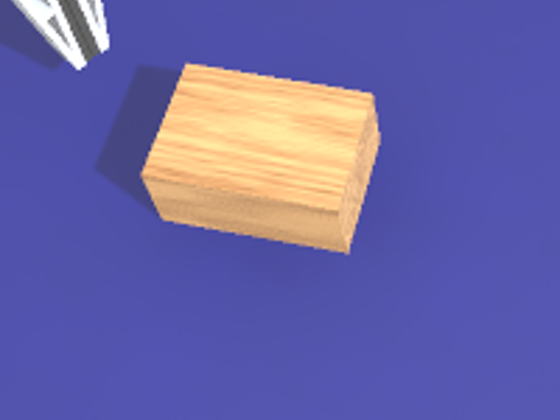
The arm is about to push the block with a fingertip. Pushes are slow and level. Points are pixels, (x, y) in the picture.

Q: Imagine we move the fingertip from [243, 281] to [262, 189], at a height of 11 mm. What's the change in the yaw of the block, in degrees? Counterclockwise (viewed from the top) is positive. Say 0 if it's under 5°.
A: 0
